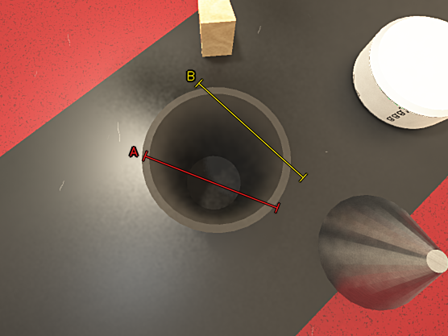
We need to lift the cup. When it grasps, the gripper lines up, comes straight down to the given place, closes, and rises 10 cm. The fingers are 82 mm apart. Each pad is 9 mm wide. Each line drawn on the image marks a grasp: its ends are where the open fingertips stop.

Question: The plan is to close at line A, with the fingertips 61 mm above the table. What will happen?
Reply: It's held firmly, and lifts cleanly.
